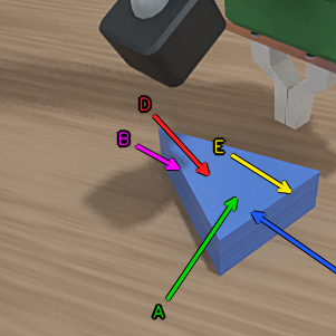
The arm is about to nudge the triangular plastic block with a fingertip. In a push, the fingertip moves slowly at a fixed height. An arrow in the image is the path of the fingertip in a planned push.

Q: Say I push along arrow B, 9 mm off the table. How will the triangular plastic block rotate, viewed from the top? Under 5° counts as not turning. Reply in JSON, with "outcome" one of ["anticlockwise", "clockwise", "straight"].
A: {"outcome": "clockwise"}
